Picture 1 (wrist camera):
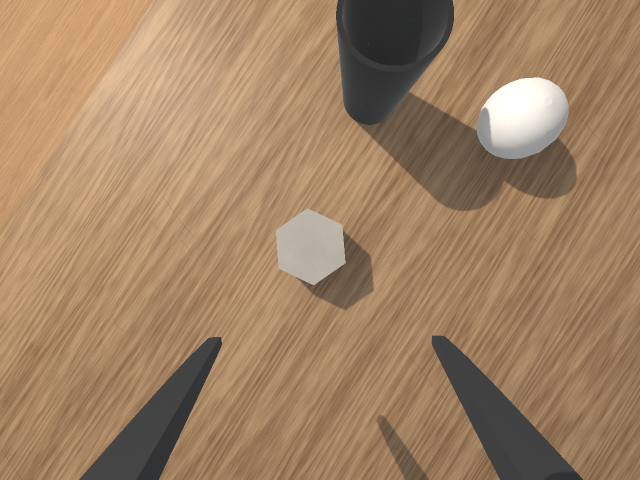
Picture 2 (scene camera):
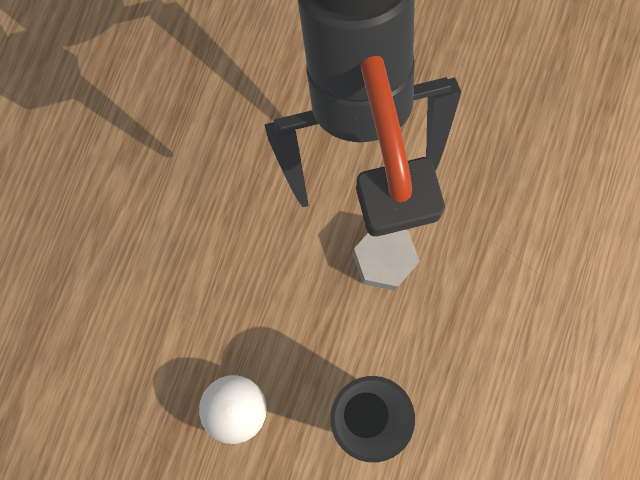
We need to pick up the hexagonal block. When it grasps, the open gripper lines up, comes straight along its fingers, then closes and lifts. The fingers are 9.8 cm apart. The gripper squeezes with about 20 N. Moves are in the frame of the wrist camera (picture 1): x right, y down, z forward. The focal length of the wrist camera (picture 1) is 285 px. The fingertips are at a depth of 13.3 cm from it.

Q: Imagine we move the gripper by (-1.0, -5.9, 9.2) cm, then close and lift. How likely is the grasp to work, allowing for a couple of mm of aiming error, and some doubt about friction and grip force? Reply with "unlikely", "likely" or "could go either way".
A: could go either way

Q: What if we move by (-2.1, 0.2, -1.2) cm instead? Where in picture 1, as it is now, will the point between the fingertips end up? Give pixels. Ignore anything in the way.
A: (276, 353)

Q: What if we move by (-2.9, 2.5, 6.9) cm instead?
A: (282, 341)

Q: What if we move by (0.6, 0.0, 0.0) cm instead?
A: (339, 339)

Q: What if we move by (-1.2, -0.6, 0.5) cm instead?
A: (301, 324)
